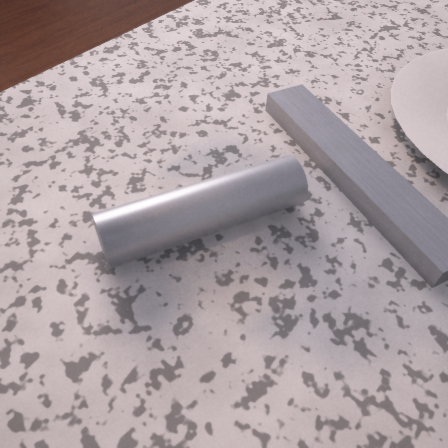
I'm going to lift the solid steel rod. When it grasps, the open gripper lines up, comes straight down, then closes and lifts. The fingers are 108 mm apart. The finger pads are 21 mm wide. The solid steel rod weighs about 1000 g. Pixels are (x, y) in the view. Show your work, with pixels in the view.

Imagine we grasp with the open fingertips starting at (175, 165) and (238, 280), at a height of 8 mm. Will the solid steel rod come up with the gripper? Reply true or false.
Way in: clear.
The fingers overlap it by 27 mm from their tips.
Width at the pads: 34 mm
Once gripped, the pads press on it head-on.
Weight: about 1000 g
Center of mass: (204, 208), 0 mm horizontally from the middle of where it's gripped
The pads can hold that.
Answer: true
